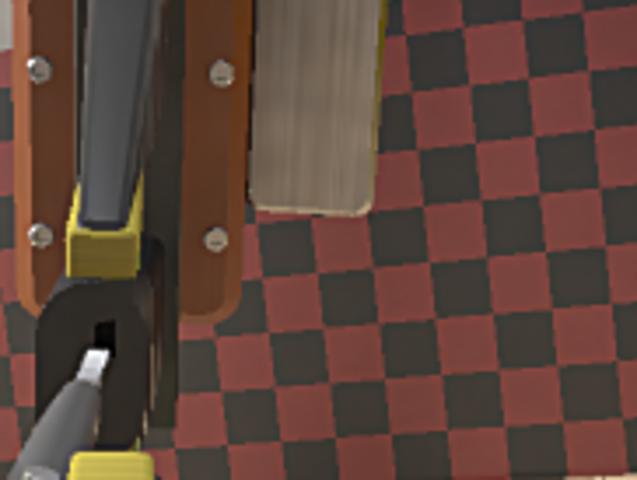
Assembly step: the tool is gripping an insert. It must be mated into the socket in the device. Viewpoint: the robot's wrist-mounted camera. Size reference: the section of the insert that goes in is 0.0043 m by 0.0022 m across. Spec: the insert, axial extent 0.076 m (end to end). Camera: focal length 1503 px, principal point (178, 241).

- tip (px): (94, 366)
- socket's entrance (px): (104, 338)
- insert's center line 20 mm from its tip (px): (73, 418)
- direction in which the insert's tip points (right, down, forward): [0.05, -0.17, 0.98]
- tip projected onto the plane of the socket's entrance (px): (104, 328)
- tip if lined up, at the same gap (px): (94, 378)
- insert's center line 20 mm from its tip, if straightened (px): (83, 409)
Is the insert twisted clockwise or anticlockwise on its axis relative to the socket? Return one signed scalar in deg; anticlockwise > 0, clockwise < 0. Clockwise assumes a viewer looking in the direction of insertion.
-14
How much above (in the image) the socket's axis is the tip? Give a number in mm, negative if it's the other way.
1.3
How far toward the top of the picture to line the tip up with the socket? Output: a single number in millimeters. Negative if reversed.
-1.3
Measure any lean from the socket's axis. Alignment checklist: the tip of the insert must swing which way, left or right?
left
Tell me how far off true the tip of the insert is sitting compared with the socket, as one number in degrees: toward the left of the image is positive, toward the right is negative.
-3°
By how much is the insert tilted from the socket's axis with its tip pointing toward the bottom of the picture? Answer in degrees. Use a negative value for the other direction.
-2
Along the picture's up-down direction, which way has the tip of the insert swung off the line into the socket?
Upward
